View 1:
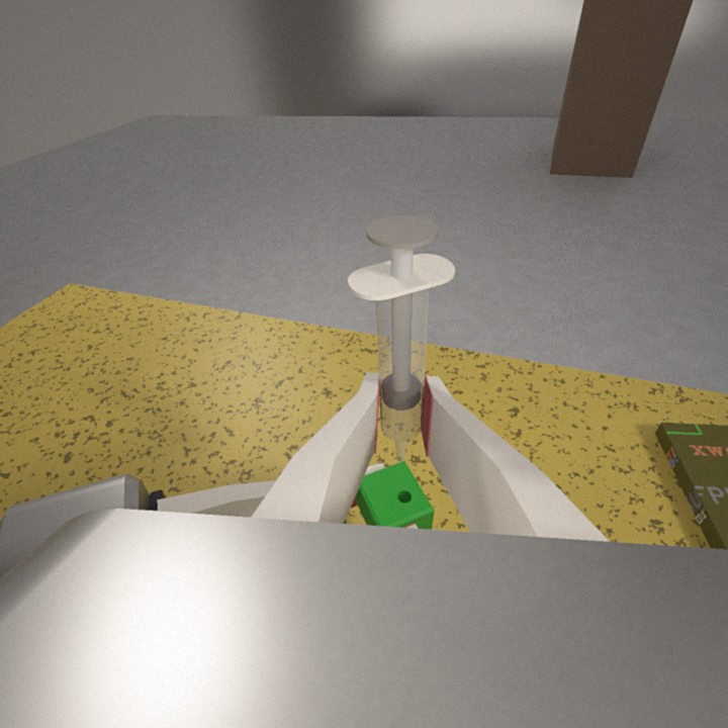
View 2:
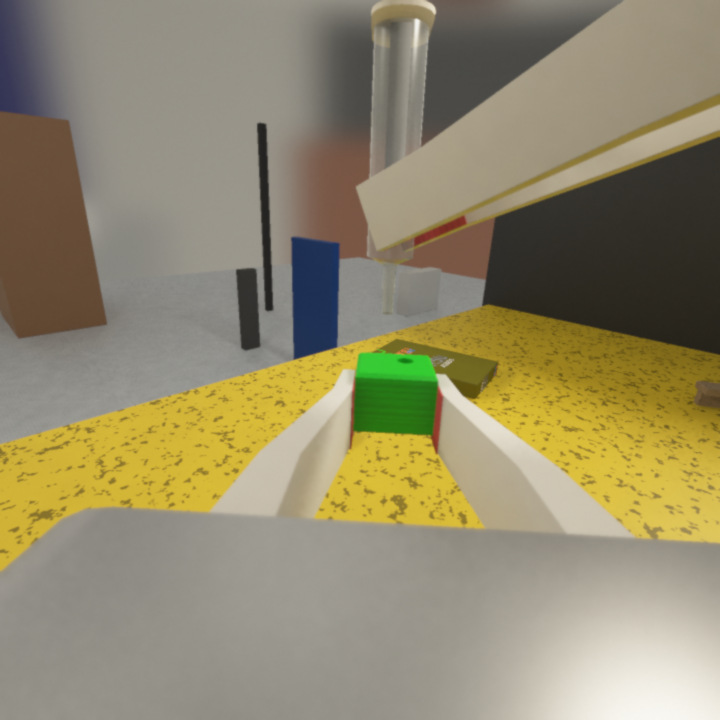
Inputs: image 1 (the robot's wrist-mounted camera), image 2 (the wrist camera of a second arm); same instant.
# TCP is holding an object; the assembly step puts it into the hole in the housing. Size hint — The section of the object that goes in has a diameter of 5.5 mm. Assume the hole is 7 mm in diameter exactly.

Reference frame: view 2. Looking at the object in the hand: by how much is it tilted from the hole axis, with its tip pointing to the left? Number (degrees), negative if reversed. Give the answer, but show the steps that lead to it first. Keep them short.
Tip at x=387, y=313
50 mm back along its center line: x=393, y=180
If it were straight, that would be at x=395, y=180
The difference has a component of 1.5 px to the left
At about 2.72 px/mm, that's 1.5 / 2.72 = 0.6 mm
Its back end leans asin(0.6 / 50) = 1° that way, so its tip points to the right
Answer: -1
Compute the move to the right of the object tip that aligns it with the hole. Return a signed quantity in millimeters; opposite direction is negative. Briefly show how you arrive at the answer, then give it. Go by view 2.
Tip at x=387, y=313, hole at x=405, y=360
Gap along the axis ≈ 19.4 mm
Pushed straight in, it lands at x=384, y=358
Its miss has a component of 21.2 px to the left
Scale that way ≈ 2.38 px/mm
Offset = 21.2 / 2.38 = 8.9 mm
Answer: 8.9
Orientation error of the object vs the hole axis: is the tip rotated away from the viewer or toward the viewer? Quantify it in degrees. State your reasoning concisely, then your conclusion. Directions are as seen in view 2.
If it were straight, the object would be seen about 78° from end-on
It's seen about 76° from end-on
Its back end leans 78 - 76 = 2° toward the viewer, so its tip points away from the viewer
Answer: Away, 2°
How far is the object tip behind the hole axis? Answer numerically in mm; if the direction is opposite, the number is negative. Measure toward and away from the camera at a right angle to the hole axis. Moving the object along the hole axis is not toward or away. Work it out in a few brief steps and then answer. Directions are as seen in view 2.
View 2: tip at x=387, y=313, hole at x=405, y=360
View 1: tip at x=400, y=457, hole at x=404, y=496
Let g be the gap along the axis, d the offset away from view 2's camera, and s the offset to the right in view 2
s ≈ -8.9 mm
In view 2 it looks 18.7 mm out along the axis: 0.95 g + 0.32 d + 0.01 s = 18.7
In view 1 it looks -2.9 mm across the axis (right is positive): 0.9 d + 0.44 s = -2.9
Solving: g = 19.4 mm, d = 1.1 mm
Answer: 1.1
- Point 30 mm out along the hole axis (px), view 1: x=406, y=459
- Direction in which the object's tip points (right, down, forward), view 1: [0.05, 0.76, 0.65]
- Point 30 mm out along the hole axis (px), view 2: x=411, y=289
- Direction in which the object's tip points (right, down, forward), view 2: [-0.03, 0.94, 0.34]
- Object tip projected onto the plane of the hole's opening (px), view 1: x=399, y=481
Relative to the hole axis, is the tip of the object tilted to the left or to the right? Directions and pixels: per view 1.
Right
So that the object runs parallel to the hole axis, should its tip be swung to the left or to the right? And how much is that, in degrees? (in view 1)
Left, 2°
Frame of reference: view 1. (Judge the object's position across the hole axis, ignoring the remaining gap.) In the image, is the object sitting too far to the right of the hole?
No
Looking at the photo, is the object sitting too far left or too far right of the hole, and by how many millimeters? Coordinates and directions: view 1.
Too far left, 2.8 mm
